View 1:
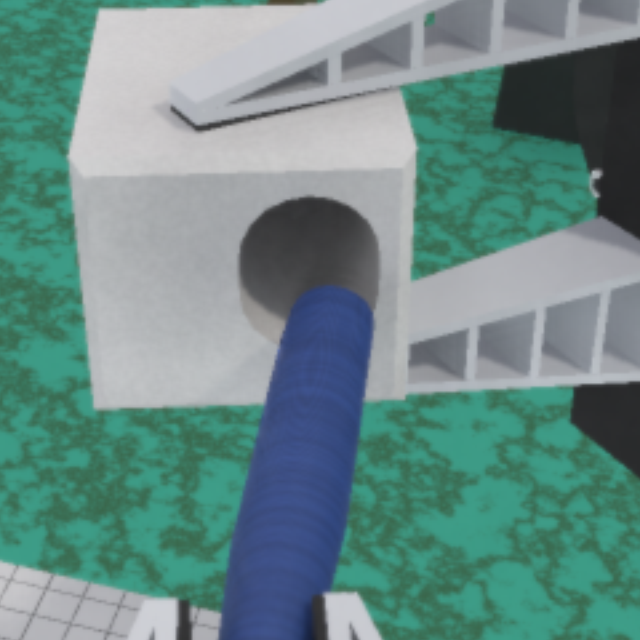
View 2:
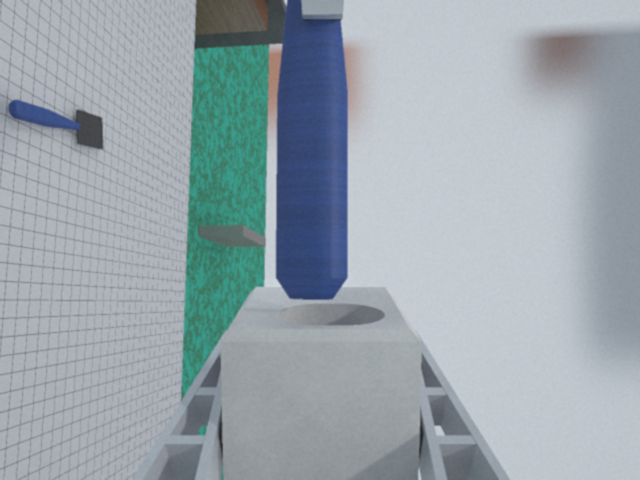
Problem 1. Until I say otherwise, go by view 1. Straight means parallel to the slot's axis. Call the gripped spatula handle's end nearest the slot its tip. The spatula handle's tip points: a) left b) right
b

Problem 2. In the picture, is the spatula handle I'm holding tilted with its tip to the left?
No

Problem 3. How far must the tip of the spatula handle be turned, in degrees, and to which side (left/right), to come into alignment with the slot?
10 degrees, left

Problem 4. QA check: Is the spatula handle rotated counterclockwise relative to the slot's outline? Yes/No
No

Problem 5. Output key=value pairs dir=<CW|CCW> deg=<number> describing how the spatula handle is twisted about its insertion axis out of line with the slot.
dir=CW deg=17

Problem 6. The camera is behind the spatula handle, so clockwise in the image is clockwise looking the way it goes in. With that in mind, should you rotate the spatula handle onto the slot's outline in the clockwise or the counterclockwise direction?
Rotate it in the counterclockwise direction.

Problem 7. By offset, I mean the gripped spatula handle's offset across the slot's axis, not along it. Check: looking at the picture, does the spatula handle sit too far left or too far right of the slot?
Too far right

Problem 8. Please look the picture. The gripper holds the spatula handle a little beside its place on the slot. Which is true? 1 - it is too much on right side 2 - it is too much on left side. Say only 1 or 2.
1

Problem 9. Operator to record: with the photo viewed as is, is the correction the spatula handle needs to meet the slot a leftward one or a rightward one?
Leftward

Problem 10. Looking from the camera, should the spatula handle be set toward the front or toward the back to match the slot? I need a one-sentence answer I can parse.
It should be set toward the front.

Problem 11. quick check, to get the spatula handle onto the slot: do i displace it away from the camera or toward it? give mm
toward the camera, 4.1 mm

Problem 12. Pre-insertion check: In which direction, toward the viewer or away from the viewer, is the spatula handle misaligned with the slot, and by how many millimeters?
Away from the viewer, 4.1 mm
